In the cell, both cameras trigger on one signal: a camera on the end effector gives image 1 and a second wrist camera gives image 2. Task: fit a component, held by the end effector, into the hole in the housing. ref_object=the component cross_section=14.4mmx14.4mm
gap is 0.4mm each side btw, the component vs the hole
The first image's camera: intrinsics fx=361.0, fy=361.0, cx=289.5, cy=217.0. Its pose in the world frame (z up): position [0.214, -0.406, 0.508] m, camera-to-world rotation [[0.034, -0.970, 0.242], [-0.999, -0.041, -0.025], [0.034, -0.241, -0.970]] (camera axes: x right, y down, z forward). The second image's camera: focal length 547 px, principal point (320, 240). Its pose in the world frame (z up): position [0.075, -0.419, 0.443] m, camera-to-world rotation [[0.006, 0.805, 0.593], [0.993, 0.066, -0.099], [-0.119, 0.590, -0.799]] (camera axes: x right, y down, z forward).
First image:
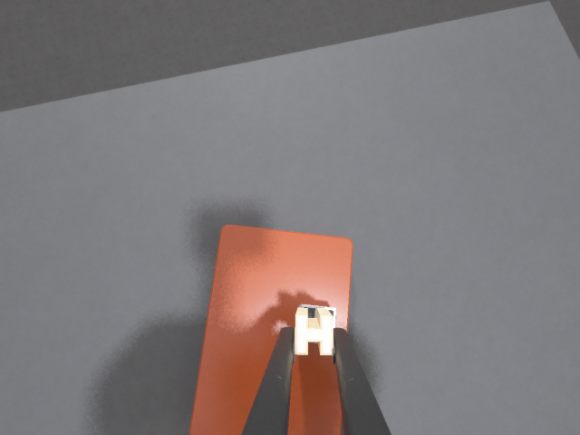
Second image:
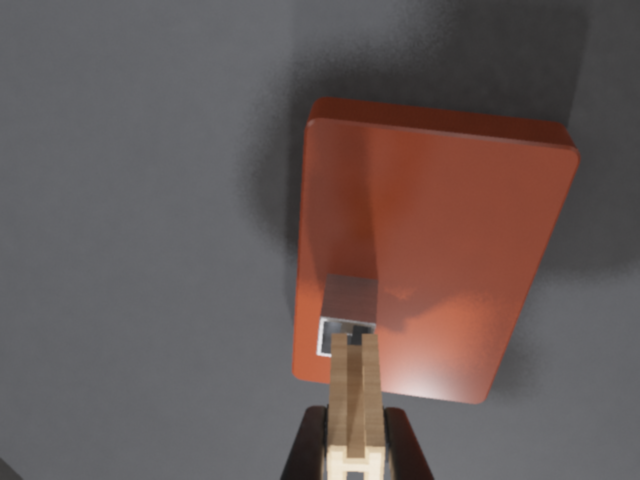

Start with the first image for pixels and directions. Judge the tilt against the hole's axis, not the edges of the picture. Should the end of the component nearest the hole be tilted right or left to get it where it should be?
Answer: left
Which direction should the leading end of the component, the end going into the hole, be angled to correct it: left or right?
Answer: left
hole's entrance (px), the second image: (345, 340)
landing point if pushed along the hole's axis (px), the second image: (354, 342)
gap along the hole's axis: 2 mm
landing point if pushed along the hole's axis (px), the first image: (311, 322)
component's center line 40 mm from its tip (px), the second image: (355, 457)
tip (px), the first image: (312, 322)
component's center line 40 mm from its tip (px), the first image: (313, 334)
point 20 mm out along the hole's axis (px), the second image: (339, 390)
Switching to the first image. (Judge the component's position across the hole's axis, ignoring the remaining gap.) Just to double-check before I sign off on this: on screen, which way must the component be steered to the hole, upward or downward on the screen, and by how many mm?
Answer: Downward, 1 mm
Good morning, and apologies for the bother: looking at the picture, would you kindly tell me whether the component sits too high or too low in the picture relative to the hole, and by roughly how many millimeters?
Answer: Too high, by 1 mm
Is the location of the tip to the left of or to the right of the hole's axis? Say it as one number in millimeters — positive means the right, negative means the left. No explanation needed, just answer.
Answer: -3
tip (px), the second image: (354, 348)
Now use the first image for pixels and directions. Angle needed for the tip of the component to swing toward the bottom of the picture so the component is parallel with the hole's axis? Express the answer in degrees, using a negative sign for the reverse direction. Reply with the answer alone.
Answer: 4
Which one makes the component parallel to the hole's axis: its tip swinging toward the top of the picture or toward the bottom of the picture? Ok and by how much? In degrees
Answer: down, 4 degrees
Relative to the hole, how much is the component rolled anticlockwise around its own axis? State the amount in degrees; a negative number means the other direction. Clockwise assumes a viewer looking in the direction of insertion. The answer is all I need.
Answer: 5
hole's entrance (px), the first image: (317, 324)
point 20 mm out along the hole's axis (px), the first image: (322, 326)
